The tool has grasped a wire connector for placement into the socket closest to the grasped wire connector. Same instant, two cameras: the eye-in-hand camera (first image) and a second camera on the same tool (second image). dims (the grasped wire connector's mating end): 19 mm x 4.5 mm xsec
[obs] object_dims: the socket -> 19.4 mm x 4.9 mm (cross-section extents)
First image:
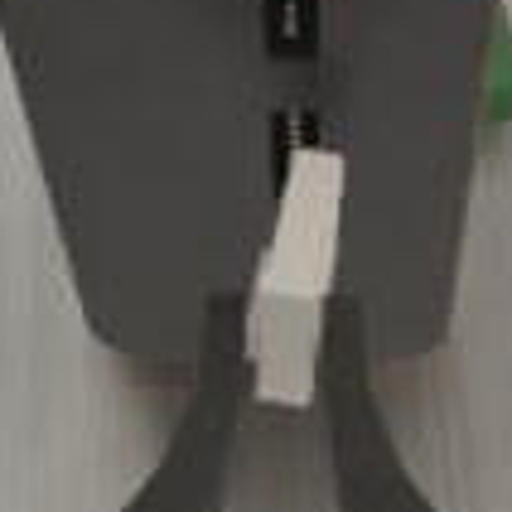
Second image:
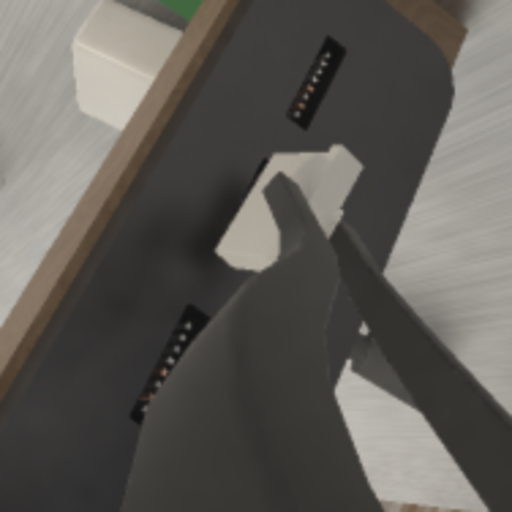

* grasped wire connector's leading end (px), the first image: (315, 205)
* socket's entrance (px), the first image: (295, 160)
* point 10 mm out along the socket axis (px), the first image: (293, 249)
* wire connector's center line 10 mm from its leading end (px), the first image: (296, 292)
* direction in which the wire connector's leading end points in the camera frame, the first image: [0.21, -0.76, 0.61]
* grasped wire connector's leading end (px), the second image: (254, 209)
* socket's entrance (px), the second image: (251, 211)
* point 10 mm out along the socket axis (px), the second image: (282, 202)
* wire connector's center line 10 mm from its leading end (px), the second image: (293, 211)
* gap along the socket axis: 6.3 mm
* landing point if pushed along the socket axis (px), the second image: (235, 215)
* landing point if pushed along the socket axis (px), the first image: (316, 150)

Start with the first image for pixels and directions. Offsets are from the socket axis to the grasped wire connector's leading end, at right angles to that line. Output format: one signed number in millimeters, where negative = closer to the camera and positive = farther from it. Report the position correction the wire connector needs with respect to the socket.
2.2

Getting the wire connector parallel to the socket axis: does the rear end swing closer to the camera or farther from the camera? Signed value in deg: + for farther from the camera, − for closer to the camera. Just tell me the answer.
5

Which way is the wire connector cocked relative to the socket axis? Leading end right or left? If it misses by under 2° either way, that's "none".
right

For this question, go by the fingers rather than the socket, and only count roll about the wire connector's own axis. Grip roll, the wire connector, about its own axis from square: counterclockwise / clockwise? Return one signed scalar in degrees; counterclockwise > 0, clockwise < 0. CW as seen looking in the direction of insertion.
-1

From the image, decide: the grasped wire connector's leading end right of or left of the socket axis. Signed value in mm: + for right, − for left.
2.1

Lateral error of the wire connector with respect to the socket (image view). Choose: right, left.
Right

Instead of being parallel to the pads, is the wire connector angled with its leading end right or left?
right
